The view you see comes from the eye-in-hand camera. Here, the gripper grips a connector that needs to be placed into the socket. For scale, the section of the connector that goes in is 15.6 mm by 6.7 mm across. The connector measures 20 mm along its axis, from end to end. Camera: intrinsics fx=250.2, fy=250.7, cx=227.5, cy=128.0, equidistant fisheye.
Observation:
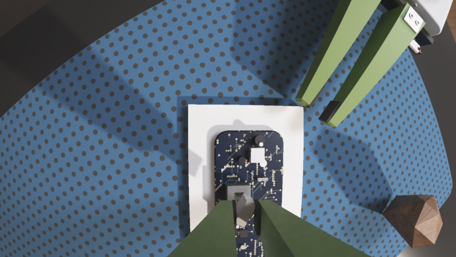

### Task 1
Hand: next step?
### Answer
Tilt the connector's rear end 5° to the right, pivoting on its leading end. Twist it 27° anticlockwise, as seen from its rear end. Move the connector 1.9 mm toward the bottom of the picture. Then guide it straight in.

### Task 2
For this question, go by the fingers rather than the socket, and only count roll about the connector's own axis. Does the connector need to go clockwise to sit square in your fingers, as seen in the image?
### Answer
No

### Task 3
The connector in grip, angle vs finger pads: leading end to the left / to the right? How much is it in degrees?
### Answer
left, 3°
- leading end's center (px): [242, 204]
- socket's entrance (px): [239, 202]
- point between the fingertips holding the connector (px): [244, 212]
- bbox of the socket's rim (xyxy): [234, 192, 244, 213]
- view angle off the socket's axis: 20°
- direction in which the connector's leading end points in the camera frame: [-0.06, 0.00, 1.00]
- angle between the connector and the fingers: 3°
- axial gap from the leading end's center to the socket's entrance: 11.1 mm
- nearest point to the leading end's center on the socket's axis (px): [242, 207]
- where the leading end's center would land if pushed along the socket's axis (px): [239, 200]
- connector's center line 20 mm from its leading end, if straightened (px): [248, 213]
